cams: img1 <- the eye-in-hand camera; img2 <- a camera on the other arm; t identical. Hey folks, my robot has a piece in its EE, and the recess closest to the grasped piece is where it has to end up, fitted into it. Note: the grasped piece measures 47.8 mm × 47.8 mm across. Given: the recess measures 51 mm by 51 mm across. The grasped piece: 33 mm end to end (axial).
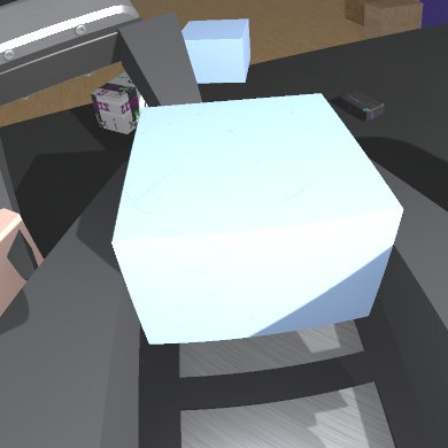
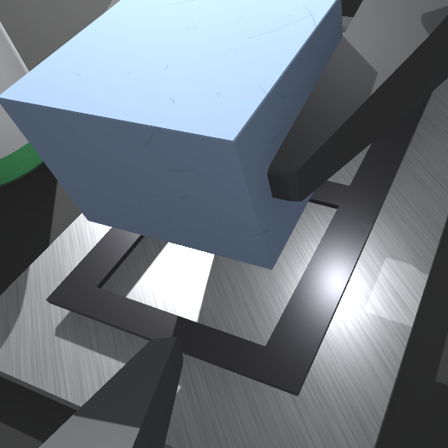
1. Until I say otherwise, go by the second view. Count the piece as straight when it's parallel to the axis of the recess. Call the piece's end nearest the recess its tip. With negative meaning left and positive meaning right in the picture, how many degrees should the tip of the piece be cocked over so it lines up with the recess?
-3°
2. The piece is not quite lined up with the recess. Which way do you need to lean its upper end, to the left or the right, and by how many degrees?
To the right, 3°
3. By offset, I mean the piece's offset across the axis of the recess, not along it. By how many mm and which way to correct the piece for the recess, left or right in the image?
5 mm left
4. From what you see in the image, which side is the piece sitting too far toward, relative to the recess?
The right
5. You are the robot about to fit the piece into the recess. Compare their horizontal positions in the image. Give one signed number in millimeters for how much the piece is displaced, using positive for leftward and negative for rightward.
-5 mm
